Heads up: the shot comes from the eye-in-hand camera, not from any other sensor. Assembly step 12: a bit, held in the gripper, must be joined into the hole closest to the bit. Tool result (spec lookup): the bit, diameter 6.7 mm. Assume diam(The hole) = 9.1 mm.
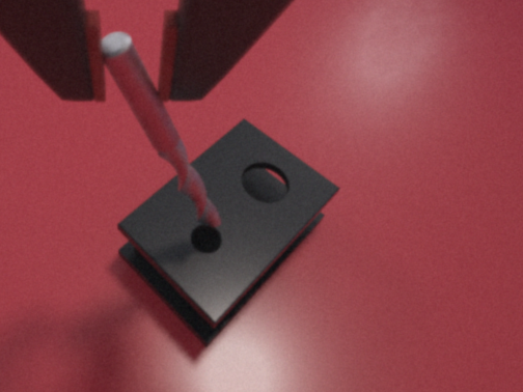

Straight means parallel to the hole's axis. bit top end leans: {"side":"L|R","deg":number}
{"side":"L","deg":19.9}
